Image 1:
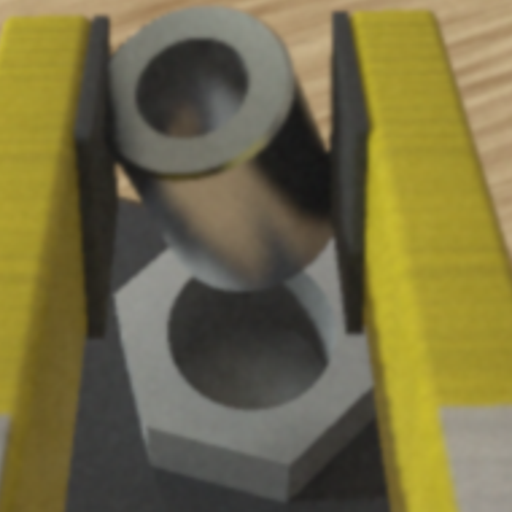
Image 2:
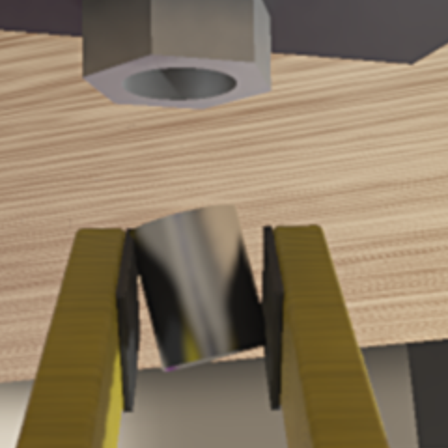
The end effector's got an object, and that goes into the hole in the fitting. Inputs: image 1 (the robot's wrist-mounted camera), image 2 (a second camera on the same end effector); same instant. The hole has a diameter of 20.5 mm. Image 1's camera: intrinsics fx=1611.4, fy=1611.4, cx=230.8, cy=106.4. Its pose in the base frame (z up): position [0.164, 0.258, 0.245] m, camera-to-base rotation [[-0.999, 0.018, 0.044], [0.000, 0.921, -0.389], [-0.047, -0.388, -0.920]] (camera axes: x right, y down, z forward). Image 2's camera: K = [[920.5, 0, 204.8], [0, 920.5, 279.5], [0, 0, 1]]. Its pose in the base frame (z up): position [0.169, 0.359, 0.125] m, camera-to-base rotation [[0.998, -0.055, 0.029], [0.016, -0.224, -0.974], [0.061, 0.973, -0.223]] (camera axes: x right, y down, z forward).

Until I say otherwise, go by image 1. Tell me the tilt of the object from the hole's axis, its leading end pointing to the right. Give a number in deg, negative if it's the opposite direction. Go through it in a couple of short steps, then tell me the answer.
Leading end at [252, 207]
20 mm back along its center line: [206, 116]
If it were straight, that would be at [253, 113]
The difference has a component of 46.9 px to the left
At about 10.04 px/mm, that's 46.9 / 10.04 = 4.7 mm
Its rear end leans asin(4.7 / 20) = 14° that way, so its leading end points to the right
Answer: +14

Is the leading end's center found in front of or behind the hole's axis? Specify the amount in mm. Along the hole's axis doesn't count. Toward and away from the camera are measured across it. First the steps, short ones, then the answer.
Image 1: leading end at [252, 207], hole at [251, 330]
Image 2: leading end at [181, 220], hole at [179, 84]
Let g be the gap along the axis, d the offset away from image 1's camera, and s the offset to the right in image 1
s ≈ -0.1 mm
In image 1 it looks 13.4 mm out along the axis: 0.4 g + 0.92 d = 13.4
In image 2 it looks 23.9 mm out along the axis: 0.96 g + 0.28 d = 23.9
Solving: g = 23.6 mm, d = 4.3 mm
Answer: 4.3 mm behind
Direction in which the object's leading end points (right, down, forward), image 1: [0.24, 0.51, 0.83]
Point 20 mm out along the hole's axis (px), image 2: [181, 196]
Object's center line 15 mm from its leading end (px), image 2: [202, 300]
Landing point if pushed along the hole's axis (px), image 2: [180, 91]
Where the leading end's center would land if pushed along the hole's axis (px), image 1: [250, 297]
